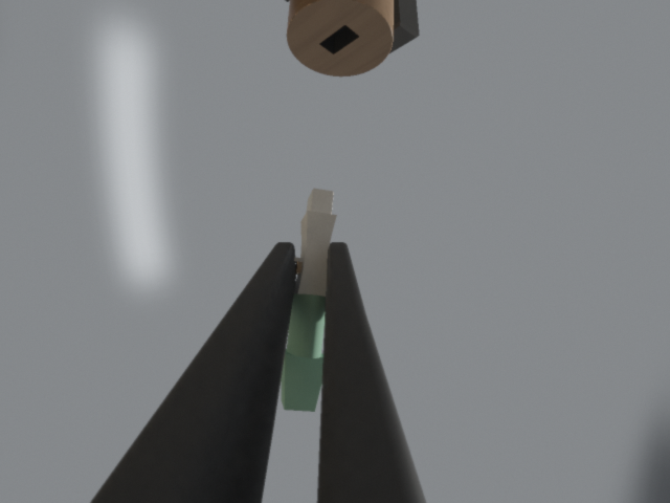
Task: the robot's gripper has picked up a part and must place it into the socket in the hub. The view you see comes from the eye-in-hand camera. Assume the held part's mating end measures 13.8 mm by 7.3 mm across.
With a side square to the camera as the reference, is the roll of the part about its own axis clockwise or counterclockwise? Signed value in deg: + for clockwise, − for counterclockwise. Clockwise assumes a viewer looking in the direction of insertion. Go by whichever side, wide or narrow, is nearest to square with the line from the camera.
8

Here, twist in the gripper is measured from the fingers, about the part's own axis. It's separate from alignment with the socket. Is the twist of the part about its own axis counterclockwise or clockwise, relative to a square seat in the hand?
clockwise

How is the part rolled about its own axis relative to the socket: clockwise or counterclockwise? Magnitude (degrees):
33° counterclockwise

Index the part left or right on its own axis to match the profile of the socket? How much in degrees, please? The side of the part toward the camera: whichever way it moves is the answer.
33° right

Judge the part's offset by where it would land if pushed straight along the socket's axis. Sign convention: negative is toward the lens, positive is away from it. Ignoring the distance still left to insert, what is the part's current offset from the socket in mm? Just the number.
2.0

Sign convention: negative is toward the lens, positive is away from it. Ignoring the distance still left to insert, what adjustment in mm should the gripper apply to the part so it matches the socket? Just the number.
-2.0

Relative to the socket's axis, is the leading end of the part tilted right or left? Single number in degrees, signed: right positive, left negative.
3

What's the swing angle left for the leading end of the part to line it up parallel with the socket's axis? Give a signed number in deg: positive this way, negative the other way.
3

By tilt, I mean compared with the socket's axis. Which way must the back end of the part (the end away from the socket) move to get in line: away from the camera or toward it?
Toward it

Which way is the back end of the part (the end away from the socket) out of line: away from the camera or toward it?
Away from the camera

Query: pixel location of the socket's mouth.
(339, 40)

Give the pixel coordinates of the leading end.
(320, 194)

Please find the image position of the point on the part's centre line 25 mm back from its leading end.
(312, 263)

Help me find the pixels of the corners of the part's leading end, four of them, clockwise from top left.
(313, 188), (333, 191), (326, 200), (308, 197)

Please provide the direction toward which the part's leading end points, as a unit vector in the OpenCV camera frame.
[0.10, -0.99, 0.14]

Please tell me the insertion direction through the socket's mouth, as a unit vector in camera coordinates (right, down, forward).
[0.05, -0.97, 0.24]

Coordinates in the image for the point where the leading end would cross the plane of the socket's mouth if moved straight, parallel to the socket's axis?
(329, 43)

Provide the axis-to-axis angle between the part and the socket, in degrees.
7
